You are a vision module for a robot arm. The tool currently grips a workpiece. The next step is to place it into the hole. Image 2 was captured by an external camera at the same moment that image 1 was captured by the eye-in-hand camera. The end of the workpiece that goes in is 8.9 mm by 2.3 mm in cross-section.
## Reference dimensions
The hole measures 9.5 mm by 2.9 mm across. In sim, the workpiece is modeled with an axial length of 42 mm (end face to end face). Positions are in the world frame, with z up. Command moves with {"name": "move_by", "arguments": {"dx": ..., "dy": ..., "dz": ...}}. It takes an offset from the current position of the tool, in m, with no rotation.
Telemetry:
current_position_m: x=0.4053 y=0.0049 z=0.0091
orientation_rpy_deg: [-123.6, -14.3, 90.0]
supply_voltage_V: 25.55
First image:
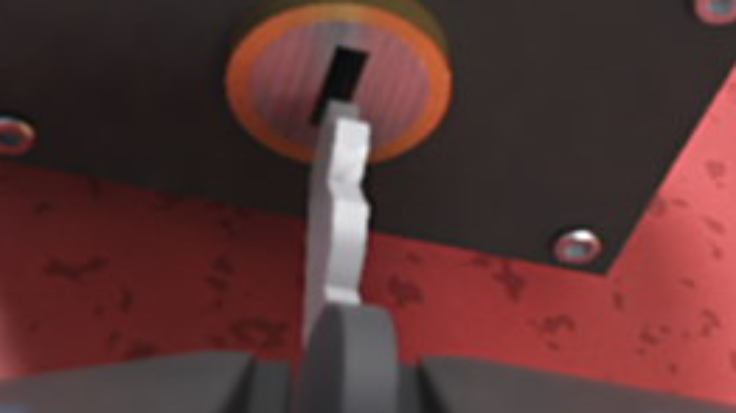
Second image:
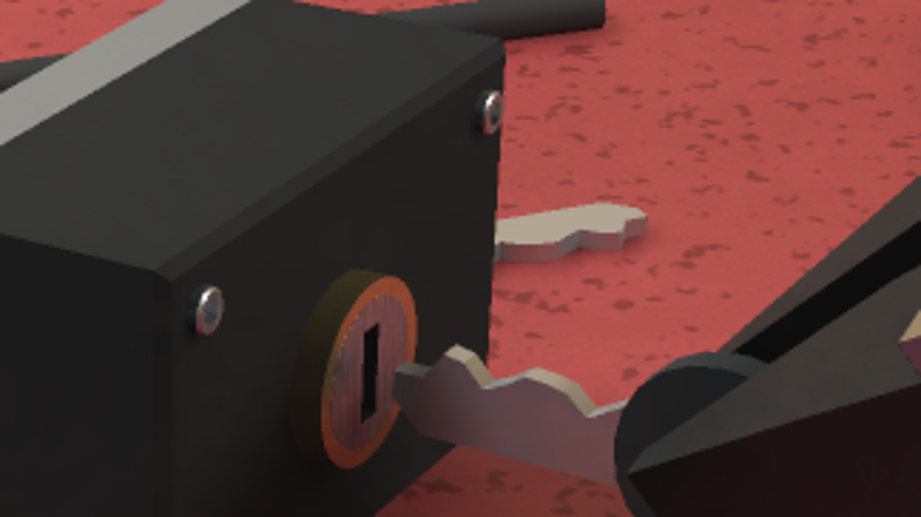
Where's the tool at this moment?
x=0.4053 y=0.0049 z=0.0091
